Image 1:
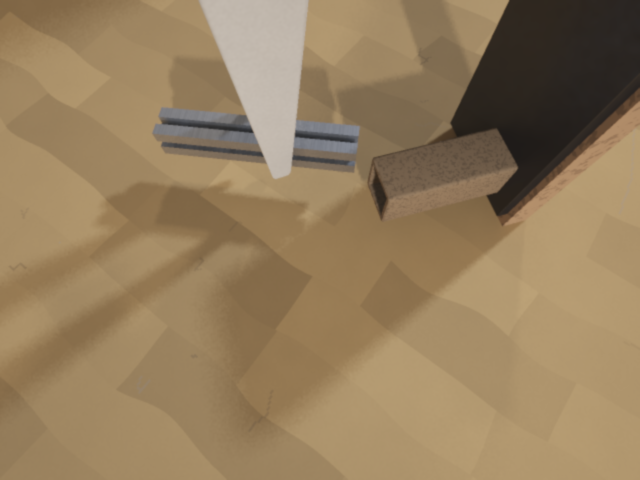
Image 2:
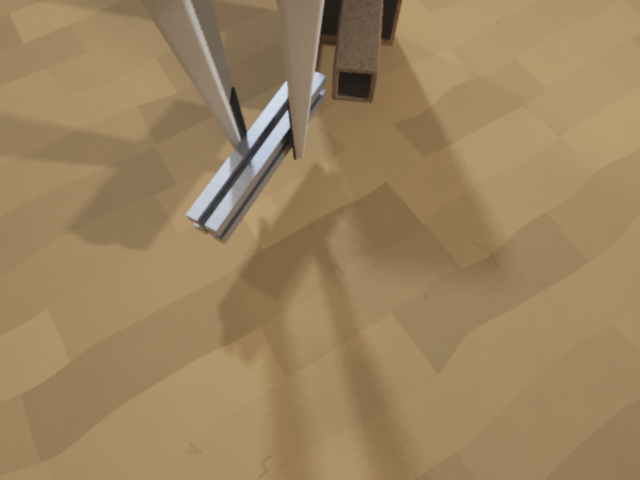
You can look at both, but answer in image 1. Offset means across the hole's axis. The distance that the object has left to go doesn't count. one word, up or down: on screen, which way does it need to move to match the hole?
down
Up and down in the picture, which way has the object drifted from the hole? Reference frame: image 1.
Up
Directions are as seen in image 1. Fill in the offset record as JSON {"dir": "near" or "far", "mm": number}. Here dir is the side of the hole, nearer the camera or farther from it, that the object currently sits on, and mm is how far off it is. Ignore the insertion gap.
{"dir": "far", "mm": 4.7}
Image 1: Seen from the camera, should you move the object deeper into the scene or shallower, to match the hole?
Shallower
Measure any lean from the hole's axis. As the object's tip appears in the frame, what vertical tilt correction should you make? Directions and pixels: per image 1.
Tip tilted up
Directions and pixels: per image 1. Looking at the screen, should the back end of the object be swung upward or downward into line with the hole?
downward
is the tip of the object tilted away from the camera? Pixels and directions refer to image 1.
no
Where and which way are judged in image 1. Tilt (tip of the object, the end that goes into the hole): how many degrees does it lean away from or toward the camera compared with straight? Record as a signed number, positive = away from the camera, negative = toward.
-13°
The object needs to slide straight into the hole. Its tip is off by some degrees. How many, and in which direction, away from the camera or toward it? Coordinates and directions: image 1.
13 degrees, toward the camera.
